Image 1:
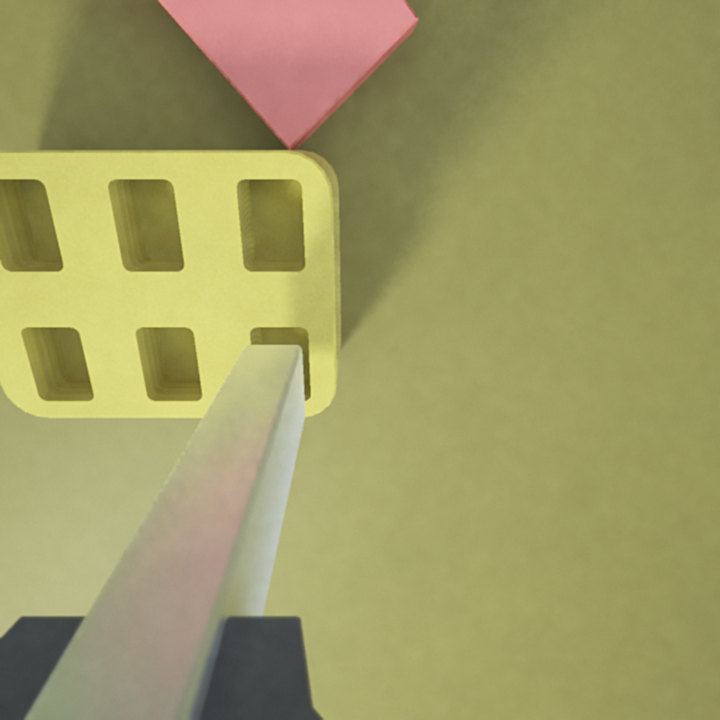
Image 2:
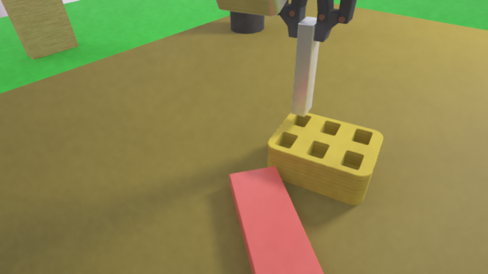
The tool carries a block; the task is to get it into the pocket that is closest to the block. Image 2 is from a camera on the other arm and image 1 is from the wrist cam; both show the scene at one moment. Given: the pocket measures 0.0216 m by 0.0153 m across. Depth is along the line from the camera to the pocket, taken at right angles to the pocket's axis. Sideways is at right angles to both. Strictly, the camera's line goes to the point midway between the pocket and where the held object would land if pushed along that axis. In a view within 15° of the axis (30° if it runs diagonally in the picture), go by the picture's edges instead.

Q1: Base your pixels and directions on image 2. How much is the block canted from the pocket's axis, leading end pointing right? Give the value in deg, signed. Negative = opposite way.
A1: 0
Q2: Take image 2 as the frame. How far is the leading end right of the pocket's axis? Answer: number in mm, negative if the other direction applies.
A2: 0
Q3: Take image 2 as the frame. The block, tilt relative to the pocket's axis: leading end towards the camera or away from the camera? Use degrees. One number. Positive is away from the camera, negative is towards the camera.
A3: 0
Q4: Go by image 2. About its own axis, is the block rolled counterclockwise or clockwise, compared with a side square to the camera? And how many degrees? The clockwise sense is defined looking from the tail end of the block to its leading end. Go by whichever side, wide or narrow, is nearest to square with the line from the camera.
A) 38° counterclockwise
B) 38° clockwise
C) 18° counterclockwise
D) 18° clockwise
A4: D
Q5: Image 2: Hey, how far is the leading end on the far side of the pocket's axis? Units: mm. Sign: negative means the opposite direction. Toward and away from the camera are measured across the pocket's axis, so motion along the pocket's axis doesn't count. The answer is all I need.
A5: 0
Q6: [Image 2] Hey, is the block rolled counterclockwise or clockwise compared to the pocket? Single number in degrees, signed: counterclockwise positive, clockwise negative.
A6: 0
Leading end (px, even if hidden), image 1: (275, 382)
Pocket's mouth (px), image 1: (281, 365)
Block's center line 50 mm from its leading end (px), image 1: (223, 523)
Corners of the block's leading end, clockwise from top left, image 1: (246, 346), (299, 346), (303, 416), (253, 416)
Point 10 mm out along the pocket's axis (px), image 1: (275, 381)
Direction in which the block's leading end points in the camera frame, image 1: [0.00, -0.39, 0.92]
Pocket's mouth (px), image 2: (300, 120)
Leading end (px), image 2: (301, 110)
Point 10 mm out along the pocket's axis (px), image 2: (301, 111)
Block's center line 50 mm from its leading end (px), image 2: (306, 62)
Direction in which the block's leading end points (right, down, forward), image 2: [0.03, 0.79, 0.61]
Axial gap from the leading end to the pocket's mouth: 11 mm
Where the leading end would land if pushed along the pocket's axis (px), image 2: (300, 120)
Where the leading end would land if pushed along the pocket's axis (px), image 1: (282, 363)
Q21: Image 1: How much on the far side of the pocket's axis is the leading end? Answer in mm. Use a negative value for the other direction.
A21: -1
